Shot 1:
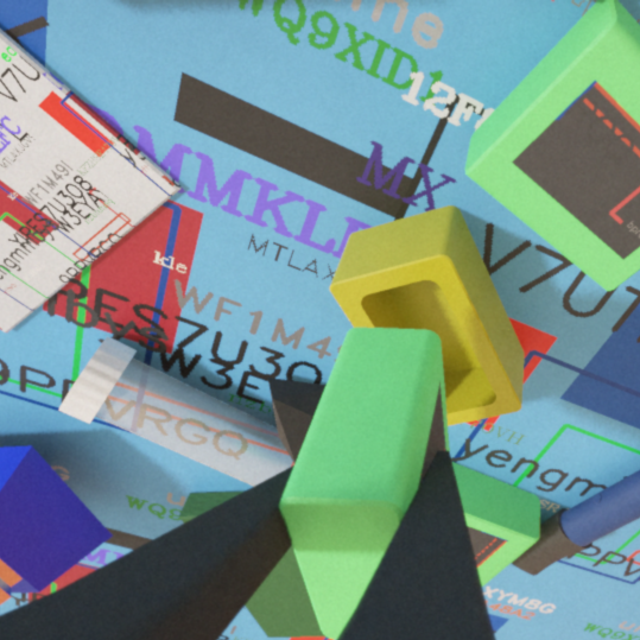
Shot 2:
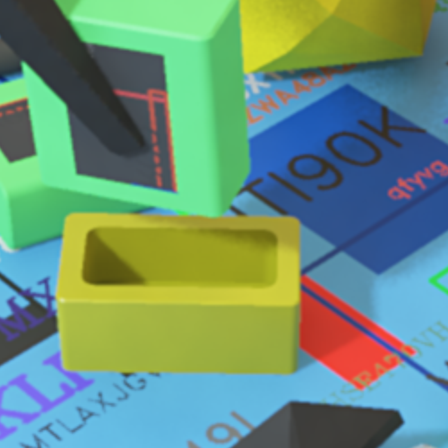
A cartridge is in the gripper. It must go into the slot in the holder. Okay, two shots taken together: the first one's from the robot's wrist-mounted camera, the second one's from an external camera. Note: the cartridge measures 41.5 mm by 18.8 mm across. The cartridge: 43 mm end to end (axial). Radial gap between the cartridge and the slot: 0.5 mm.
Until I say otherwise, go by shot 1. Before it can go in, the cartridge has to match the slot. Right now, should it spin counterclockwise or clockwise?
counterclockwise
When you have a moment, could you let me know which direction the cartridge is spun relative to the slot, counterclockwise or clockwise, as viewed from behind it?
Clockwise
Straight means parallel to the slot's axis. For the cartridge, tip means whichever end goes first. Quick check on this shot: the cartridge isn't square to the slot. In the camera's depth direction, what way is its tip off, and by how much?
Away from the camera, 3°
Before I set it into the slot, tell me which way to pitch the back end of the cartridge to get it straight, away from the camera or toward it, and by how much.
Away from the camera by 3°
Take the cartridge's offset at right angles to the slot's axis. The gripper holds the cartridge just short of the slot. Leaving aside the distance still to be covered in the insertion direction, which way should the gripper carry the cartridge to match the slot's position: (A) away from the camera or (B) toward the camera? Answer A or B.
A
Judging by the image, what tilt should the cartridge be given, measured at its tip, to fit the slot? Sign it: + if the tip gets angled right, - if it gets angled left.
-2°
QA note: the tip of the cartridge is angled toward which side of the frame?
Right
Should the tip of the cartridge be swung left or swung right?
It should be swung left.
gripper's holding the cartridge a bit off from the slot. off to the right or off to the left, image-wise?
to the left
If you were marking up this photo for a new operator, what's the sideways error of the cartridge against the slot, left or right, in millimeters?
Left, 4.4 mm
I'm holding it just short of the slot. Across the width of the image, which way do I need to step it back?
To the right.
